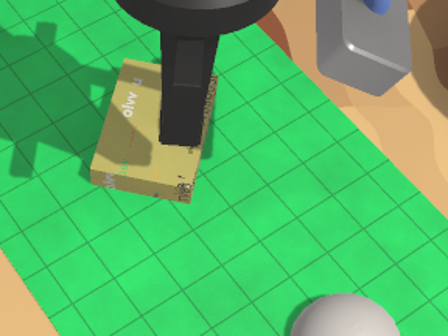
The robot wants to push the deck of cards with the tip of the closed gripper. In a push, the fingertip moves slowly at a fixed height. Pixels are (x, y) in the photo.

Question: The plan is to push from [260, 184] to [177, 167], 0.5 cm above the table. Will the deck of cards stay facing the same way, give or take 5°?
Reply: No.
